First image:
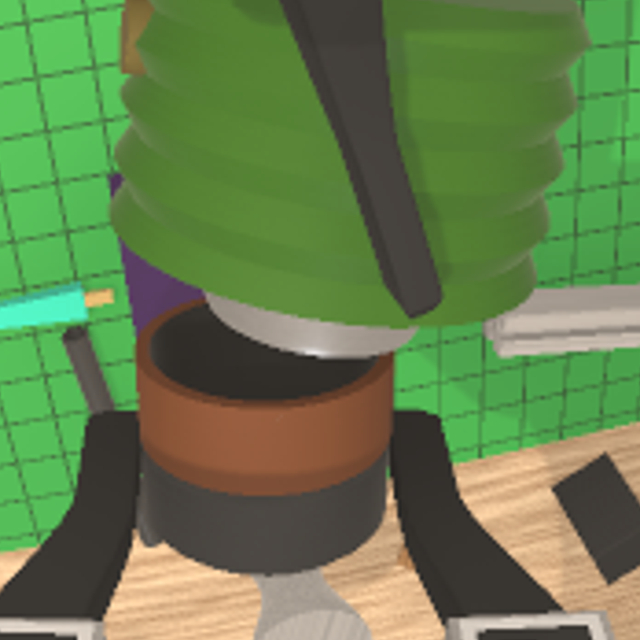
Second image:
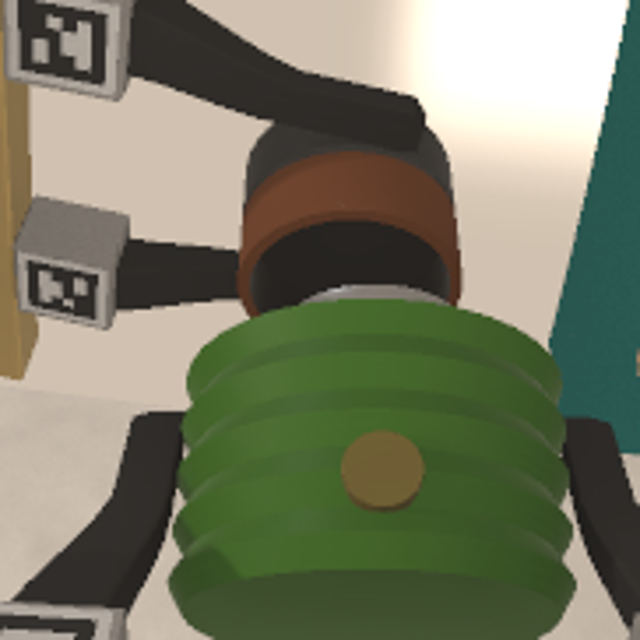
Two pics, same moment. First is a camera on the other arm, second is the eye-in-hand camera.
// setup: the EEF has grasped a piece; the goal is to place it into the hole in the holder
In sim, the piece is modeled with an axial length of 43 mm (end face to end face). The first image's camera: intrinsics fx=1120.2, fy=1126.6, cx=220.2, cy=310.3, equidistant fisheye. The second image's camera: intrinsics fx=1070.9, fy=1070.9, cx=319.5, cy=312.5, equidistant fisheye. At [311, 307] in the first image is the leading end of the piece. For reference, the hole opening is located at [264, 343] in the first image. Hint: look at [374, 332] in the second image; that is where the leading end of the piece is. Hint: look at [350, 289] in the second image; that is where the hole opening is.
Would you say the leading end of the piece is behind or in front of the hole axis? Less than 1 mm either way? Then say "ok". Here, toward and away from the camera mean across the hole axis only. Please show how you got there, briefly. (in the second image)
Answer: The second image: tip at [374, 332], hole at [350, 289]
The first image: tip at [311, 307], hole at [264, 343]
Let g be the gap along the axis, d the offset away from the second image's camera, and s the offset to the right in the second image
s ≈ 3.3 mm
In the second image it looks 6.2 mm out along the axis: 0.76 g + 0.65 d - 0.01 s = 6.2
In the first image it looks 5.8 mm across the axis (right is positive): 0.97 d - 0.25 s = 5.8
Solving: g = 2.4 mm, d = 6.8 mm
=> Behind
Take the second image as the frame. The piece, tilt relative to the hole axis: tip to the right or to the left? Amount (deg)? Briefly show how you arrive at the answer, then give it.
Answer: Tip at [374, 332]
30 mm back along its center line: [372, 531]
If it were straight, that would be at [380, 518]
The difference has a component of 7.4 px to the left
At about 7.76 px/mm, that's 7.4 / 7.76 = 1.0 mm
Its rear end leans asin(1.0 / 30) = 2° that way, so its tip points to the right
=> 2° right
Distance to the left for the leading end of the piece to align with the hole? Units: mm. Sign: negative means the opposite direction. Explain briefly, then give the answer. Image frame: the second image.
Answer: Tip at [374, 332], hole at [350, 289]
Gap along the axis ≈ 2.4 mm
Pushed straight in, it lands at [374, 320]
Its miss has a component of 23.3 px to the right
Scale that way ≈ 7.03 px/mm
Offset = 23.3 / 7.03 = 3.3 mm
=> 3.3
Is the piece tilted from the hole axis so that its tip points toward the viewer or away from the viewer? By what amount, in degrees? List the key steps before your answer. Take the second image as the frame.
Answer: If it were straight, the piece would be seen about 52° from end-on
It's seen about 60° from end-on
Its rear end leans 60 - 52 = 8° away from the viewer, so its tip points toward the viewer
=> 8° toward
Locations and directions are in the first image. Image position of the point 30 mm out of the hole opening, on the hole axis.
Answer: [262, 99]
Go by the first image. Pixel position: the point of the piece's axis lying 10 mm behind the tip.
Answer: [324, 232]
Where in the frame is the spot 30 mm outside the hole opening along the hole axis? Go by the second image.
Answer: [352, 475]
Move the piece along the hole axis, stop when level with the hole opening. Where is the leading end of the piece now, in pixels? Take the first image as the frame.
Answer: [311, 325]
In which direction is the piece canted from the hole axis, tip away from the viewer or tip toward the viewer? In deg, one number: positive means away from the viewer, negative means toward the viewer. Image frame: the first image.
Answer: -1
